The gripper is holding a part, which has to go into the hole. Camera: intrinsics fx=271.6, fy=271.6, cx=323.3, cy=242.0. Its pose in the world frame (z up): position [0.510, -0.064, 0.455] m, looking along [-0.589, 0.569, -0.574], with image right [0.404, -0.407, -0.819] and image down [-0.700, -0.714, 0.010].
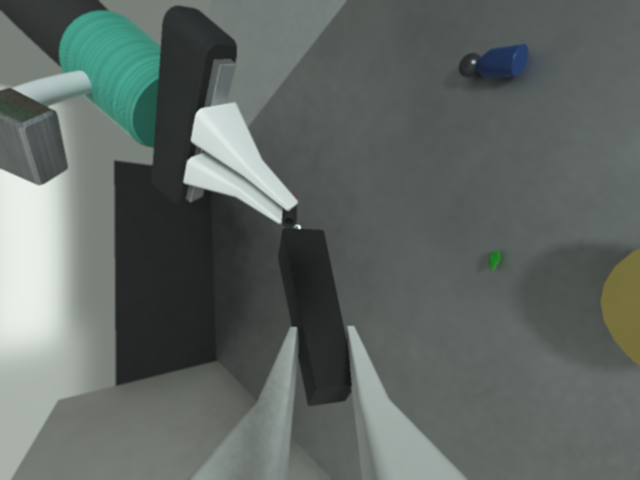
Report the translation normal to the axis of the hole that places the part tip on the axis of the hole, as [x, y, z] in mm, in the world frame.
[-3.9, 2.0, 4.7]

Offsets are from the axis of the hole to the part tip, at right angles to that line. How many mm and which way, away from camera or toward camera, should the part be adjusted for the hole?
2.2 mm away from the camera.

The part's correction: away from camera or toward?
Away from the camera.

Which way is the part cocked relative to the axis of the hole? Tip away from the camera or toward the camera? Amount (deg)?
Away, 1.0°

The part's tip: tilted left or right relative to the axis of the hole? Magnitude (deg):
Left, 7.6°

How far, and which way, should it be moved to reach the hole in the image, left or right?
6.1 mm left

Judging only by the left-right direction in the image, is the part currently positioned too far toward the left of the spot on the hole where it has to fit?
No

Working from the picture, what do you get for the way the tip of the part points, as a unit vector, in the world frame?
[-0.06, 0.96, -0.27]

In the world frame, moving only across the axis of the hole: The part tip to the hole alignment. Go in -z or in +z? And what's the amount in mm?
+z, 4.7 mm

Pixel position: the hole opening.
x=289, y=221

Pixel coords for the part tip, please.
x=297, y=227

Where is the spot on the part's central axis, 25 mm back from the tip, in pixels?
x=301, y=250

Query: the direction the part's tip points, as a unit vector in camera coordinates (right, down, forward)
[-0.20, -0.65, 0.73]

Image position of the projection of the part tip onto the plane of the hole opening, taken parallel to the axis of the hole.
x=297, y=219

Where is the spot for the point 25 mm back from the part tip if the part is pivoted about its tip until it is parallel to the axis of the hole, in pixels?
x=296, y=250
